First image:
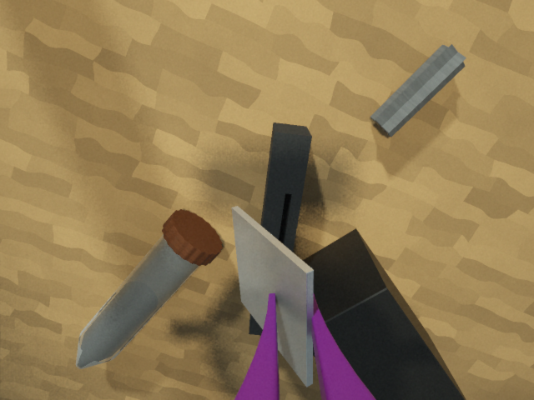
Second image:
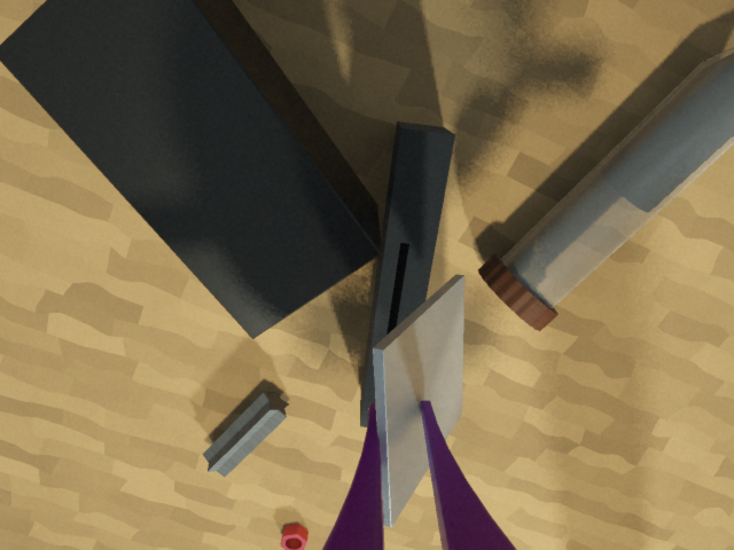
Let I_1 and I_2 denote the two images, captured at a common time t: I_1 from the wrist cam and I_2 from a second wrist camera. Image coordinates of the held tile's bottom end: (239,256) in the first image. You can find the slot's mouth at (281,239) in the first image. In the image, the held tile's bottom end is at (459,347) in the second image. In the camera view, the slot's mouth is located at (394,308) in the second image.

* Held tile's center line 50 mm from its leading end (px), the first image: (299,321)
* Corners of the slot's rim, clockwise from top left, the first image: (285,193), (291,194), (278,281), (272,280)
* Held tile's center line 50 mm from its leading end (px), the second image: (394,428)
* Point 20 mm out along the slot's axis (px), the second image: (398,333)
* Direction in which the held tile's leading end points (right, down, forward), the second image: [0.48, -0.31, 0.82]
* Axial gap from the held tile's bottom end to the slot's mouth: 23.0 mm
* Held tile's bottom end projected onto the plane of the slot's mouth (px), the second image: (449,316)
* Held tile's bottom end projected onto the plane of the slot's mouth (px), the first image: (242,233)
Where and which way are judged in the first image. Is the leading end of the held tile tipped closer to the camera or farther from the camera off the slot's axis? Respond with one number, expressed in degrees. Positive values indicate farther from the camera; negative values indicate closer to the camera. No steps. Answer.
-0.7
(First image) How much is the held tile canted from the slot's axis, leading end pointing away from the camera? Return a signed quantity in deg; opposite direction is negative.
-0.7
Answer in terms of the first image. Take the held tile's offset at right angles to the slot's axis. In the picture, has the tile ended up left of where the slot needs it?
Yes
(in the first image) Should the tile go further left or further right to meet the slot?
right
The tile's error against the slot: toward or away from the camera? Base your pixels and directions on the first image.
Toward
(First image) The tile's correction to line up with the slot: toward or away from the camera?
Away
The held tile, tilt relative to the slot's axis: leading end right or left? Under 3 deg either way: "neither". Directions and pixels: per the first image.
Left
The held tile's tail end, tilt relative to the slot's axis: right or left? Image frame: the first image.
Right
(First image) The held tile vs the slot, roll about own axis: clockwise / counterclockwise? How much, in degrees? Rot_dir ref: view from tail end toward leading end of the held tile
Counterclockwise, 10.4 deg
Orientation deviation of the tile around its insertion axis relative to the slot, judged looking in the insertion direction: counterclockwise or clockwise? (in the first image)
counterclockwise
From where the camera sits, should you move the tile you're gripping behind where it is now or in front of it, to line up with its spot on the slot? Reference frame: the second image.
In front
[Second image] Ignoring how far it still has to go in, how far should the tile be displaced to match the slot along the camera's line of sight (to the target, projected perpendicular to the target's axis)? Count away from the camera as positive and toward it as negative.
-8.5 mm
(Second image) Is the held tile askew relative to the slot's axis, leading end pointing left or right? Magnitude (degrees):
Right, 27.9 deg
